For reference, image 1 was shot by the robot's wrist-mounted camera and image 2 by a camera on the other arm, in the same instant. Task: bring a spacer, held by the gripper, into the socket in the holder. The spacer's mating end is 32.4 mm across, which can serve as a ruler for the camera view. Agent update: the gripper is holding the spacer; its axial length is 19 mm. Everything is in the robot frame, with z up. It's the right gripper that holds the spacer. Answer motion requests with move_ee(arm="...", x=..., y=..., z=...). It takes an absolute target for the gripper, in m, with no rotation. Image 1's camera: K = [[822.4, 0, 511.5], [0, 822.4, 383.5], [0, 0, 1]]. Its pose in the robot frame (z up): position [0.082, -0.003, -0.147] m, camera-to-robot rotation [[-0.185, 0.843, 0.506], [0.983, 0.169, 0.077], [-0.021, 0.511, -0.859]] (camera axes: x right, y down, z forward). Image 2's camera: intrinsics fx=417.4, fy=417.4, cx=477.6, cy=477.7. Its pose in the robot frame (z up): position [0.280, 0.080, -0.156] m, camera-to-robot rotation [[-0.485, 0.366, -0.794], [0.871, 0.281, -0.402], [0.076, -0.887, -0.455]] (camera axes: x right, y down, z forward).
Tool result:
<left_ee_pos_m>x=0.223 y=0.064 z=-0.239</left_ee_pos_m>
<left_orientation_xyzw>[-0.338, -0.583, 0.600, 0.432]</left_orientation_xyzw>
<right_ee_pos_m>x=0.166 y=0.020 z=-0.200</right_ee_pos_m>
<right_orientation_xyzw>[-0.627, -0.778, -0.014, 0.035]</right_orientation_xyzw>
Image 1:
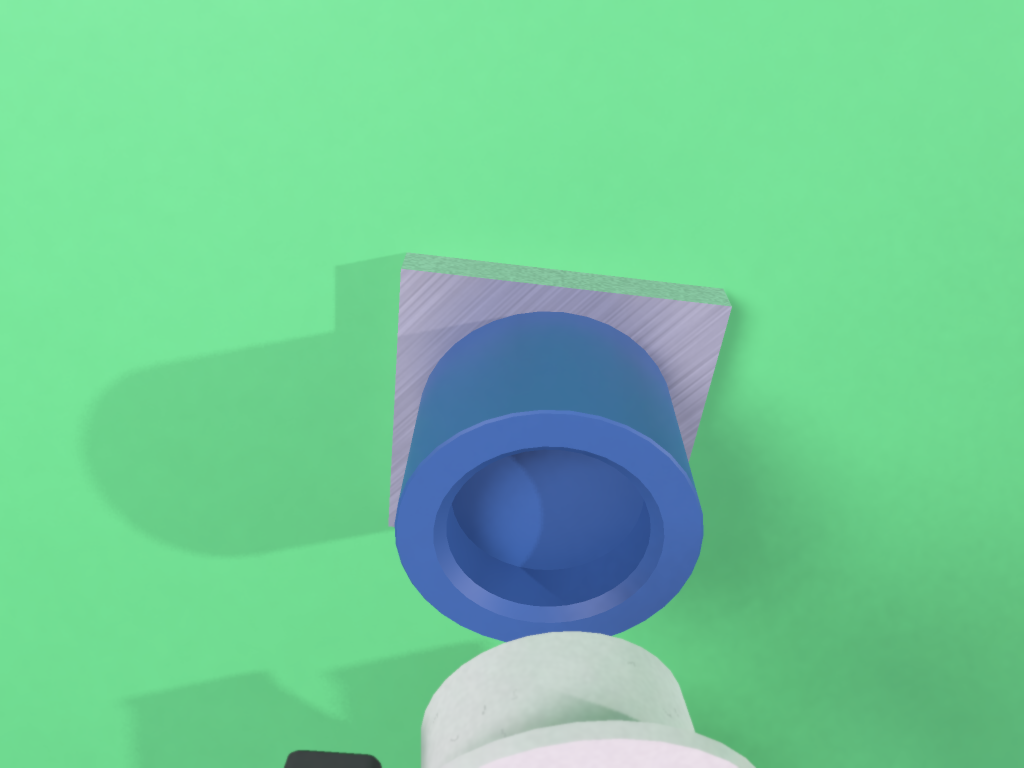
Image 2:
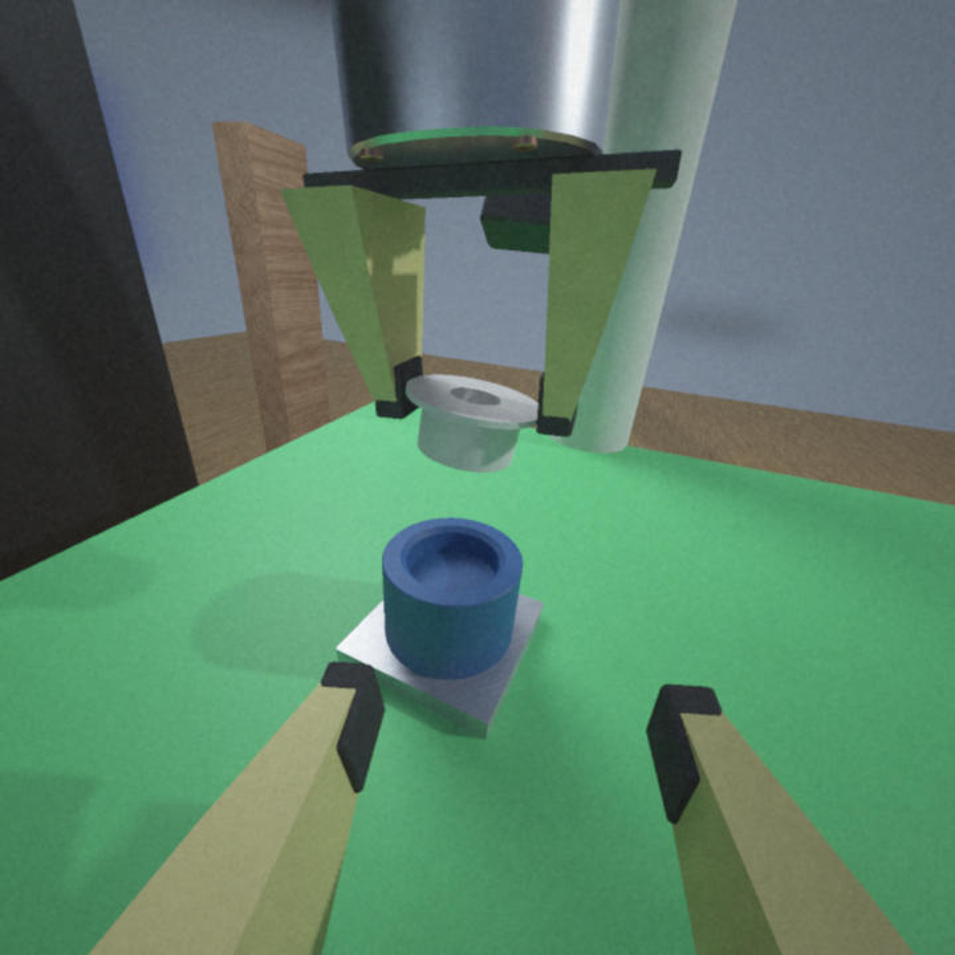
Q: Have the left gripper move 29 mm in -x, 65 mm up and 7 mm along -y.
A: move_ee(arm="left", x=0.194, y=0.057, z=-0.174)
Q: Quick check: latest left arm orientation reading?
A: [-0.338, -0.583, 0.600, 0.432]
